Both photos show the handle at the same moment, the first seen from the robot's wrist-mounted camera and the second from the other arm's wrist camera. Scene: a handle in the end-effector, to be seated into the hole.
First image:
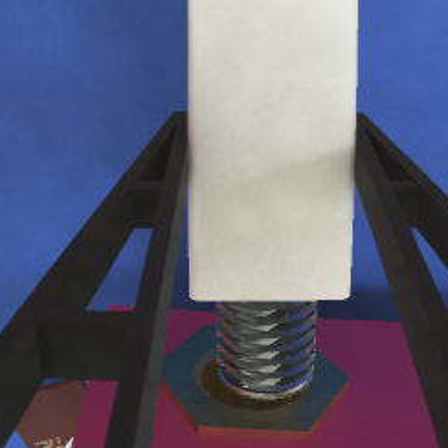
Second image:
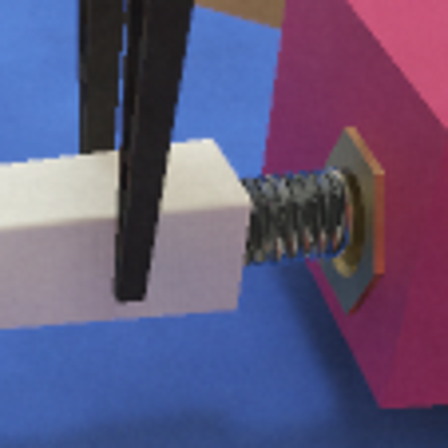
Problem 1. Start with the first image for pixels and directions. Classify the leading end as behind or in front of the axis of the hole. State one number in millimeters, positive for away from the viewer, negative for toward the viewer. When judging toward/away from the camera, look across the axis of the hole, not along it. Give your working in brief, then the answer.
The first image: leading end at (265, 372), hole at (251, 373)
The second image: leading end at (336, 212), hole at (345, 222)
Let g be the gap along the axis, d the offset away from the first image's camera, and s the offset to the right in the first image
s ≈ 2.2 mm
In the first image it looks 0.5 mm out along the axis: 0.8 g + 0.6 d - 0.01 s = 0.5
In the second image it looks -1.8 mm across the axis (down is positive): 0.79 d - 0.61 s = -1.8
Solving: g = 1.1 mm, d = -0.6 mm
Answer: -0.6

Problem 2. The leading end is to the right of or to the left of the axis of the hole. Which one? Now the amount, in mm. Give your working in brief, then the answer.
Leading end at (265, 372), hole at (251, 373)
Gap along the axis ≈ 1.0 mm
Pushed straight in, it lands at (265, 377)
Its miss has a component of 13.7 px to the right
Scale that way ≈ 6.14 px/mm
Offset = 13.7 / 6.14 = 2.2 mm
Answer: 2.2 mm right

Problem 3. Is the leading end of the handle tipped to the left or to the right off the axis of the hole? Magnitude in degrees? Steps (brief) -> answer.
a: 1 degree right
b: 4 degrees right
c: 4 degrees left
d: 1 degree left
Leading end at (265, 372)
50 mm back along its center line: (269, 72)
If it were straight, that would be at (298, 72)
The difference has a component of 28.8 px to the left
At about 7.37 px/mm, that's 28.8 / 7.37 = 3.9 mm
Its rear end leans asin(3.9 / 50) = 4° that way, so its leading end points to the right
Answer: b
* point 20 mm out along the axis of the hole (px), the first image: (262, 268)
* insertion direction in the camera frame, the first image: [-0.08, 0.93, 0.35]
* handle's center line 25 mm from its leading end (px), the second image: (199, 226)
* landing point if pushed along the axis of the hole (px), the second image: (342, 212)

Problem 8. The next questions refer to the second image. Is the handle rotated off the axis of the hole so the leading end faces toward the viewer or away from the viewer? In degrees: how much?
4 degrees away

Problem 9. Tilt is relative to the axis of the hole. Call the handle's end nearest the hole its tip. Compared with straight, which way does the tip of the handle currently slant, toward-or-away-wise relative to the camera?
Away from the camera

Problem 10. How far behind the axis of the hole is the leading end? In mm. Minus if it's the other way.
+1.4
